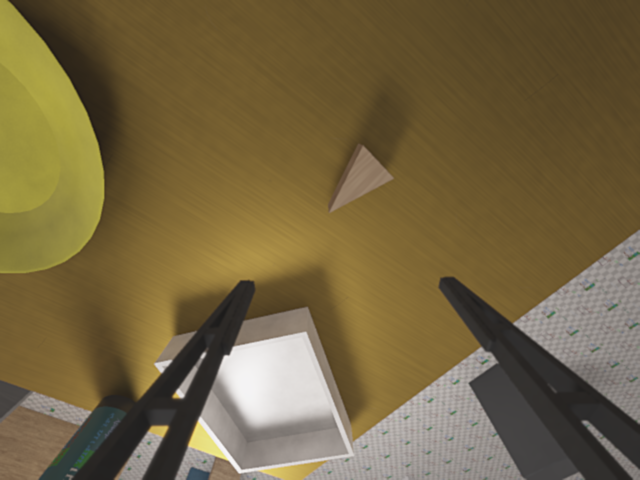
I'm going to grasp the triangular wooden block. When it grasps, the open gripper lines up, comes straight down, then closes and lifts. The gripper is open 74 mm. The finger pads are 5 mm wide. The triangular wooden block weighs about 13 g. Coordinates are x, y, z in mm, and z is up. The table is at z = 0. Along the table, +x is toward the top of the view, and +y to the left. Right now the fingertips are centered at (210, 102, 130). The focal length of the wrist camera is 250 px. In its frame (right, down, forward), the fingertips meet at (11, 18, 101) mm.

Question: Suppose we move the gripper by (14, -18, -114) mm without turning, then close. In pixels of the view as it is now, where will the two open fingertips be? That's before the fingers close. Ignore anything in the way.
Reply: (309, 187) and (402, 185)

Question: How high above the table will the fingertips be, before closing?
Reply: 16 mm

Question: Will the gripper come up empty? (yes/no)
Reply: no
